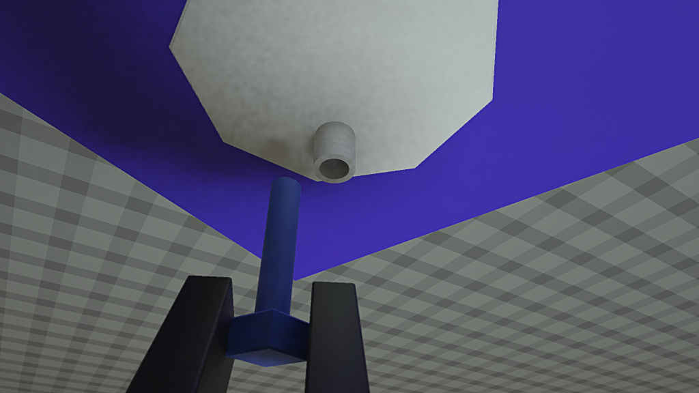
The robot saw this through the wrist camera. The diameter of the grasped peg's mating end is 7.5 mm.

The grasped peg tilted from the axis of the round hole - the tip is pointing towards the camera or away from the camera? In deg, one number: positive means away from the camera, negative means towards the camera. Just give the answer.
-7
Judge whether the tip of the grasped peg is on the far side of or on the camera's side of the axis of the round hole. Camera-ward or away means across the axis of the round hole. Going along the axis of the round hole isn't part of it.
camera's side
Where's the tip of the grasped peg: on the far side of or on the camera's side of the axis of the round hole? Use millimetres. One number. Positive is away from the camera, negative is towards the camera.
-2
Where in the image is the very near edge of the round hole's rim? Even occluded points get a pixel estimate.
(335, 158)
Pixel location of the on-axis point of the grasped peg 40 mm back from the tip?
(268, 343)
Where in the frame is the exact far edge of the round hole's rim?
(333, 179)
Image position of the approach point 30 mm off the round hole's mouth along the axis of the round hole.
(332, 266)
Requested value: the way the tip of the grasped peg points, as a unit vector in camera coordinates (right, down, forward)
[0.02, -0.84, 0.53]
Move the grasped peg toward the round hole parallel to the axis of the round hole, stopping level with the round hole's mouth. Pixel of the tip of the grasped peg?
(289, 160)
